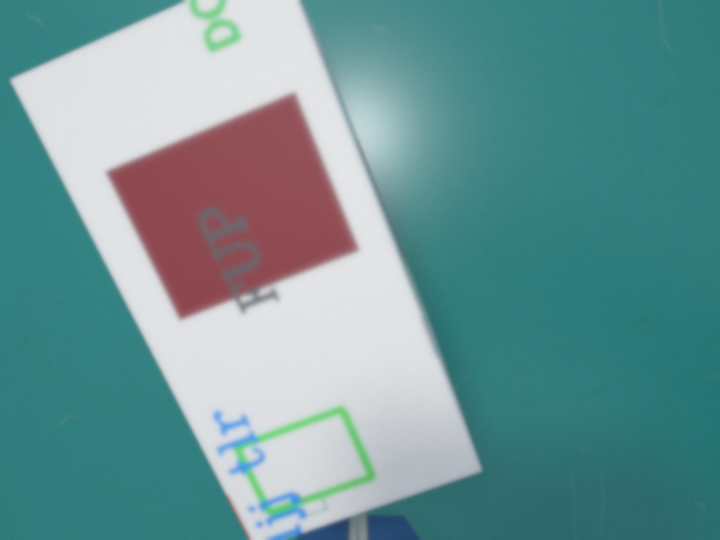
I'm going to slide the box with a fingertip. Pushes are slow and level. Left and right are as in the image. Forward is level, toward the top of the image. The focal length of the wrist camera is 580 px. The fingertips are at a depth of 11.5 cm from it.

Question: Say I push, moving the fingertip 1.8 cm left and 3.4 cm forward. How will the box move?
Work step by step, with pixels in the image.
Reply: The push goes from [358, 533] to [260, 377].
In the image, it goes mostly up.
The center of mass is at [290, 248]. Projected to the push's height, it's at [297, 235].
The push's line passes left of the center of mass.
Pushing up, left of the center of mass, turns it clockwise.
Answer: It slides, and turns clockwise by about 20° (seen from above).
